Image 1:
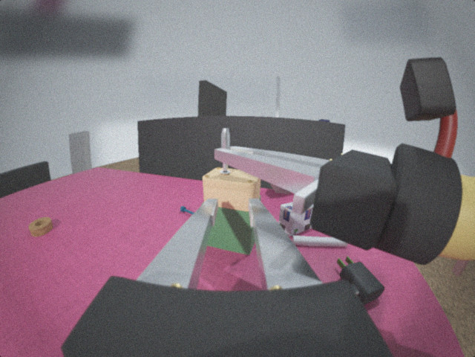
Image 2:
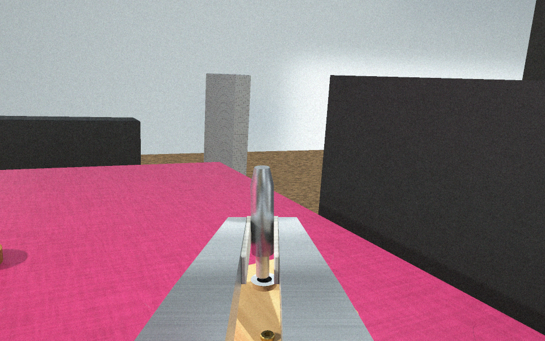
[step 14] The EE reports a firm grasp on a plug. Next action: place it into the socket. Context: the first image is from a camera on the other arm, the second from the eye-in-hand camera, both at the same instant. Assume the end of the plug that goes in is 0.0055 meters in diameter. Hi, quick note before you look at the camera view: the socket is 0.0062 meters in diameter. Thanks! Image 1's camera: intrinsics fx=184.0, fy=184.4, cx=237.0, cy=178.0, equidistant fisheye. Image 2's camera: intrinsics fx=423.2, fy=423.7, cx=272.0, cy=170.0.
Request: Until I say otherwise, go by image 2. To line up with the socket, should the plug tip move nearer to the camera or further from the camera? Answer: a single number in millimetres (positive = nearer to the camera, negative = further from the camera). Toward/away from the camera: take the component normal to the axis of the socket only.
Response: -1
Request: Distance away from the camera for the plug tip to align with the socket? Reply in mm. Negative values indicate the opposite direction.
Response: 1
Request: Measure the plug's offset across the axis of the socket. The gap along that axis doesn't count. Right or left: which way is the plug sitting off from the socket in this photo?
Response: left
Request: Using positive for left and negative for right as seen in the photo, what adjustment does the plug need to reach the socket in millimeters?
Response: -1 mm
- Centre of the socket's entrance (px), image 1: (225, 171)
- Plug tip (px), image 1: (225, 170)
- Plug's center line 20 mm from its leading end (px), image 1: (225, 152)
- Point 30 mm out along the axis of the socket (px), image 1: (225, 144)
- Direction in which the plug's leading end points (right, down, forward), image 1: [-0.02, 0.94, 0.33]
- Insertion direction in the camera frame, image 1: [-0.01, 0.94, 0.33]
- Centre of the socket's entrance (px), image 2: (264, 279)
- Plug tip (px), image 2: (262, 276)
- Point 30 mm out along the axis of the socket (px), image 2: (263, 210)
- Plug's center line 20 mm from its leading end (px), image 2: (262, 231)
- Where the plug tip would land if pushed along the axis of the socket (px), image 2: (262, 280)
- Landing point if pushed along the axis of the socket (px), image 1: (225, 172)
